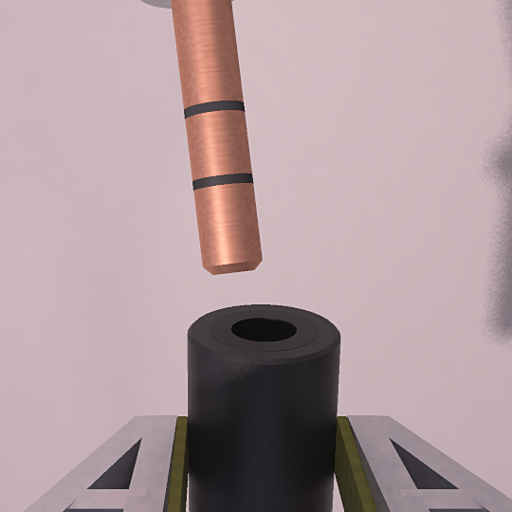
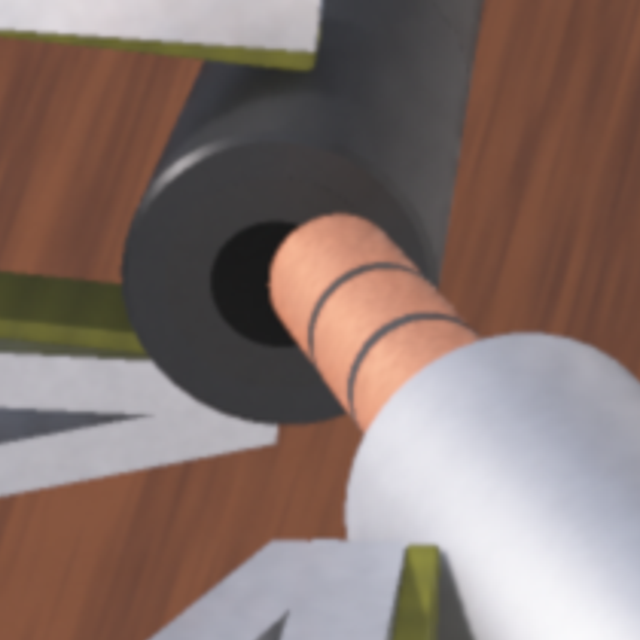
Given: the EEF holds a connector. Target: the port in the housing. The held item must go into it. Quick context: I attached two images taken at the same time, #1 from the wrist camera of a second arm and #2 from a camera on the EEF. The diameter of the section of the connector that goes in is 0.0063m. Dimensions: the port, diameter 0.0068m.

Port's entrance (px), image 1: (263, 329)
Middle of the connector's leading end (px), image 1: (233, 272)
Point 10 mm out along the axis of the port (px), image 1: (265, 237)
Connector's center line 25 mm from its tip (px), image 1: (205, 36)
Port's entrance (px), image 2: (278, 284)
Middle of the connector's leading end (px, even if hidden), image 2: (331, 273)
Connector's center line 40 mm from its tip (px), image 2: (595, 599)
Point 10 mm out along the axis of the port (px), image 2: (253, 366)
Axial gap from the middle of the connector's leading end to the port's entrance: 5.3 mm
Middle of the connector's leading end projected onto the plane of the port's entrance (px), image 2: (341, 233)
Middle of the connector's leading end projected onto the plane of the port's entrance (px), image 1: (233, 319)
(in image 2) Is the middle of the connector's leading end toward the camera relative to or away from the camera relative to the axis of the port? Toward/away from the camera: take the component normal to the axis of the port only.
Toward
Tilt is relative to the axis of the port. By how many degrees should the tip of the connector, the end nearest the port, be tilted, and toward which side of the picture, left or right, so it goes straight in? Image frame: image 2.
17° to the right
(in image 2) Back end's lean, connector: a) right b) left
a
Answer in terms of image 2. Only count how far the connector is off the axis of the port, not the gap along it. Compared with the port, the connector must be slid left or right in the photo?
Left
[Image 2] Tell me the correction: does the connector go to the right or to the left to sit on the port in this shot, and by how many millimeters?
To the left, 2.4 millimeters
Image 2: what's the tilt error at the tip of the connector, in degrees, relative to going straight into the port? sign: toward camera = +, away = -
-10°
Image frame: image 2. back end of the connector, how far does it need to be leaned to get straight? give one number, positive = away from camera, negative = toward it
+10°
